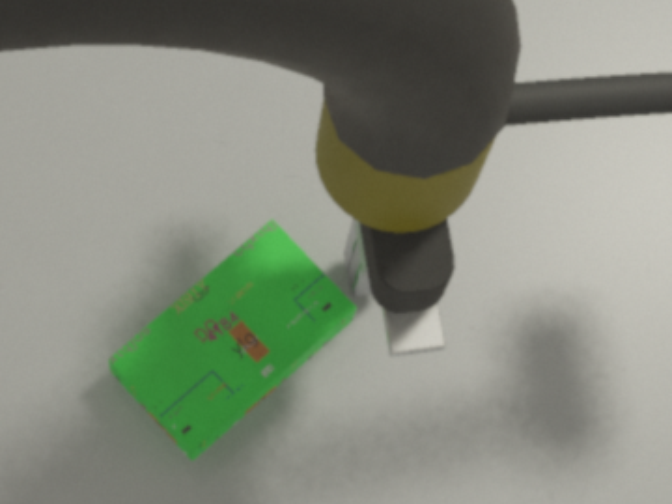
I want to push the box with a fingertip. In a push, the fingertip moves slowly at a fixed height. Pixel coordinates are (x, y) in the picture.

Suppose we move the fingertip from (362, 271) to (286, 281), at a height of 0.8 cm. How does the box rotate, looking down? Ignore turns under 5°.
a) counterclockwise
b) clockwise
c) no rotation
a
